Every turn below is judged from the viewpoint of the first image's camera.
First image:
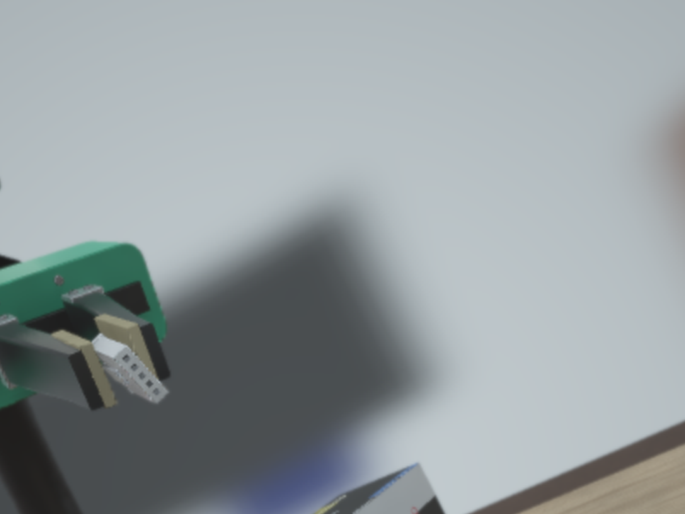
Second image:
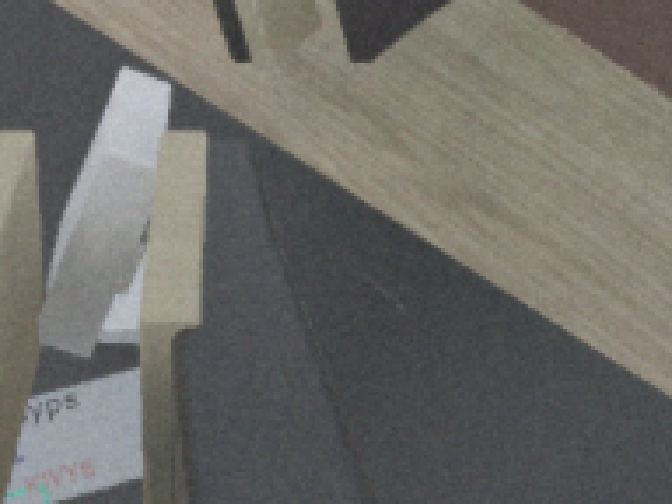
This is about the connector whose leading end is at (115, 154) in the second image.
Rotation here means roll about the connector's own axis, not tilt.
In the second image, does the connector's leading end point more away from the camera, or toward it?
Away

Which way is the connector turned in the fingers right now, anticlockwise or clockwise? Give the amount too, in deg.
22 deg anticlockwise
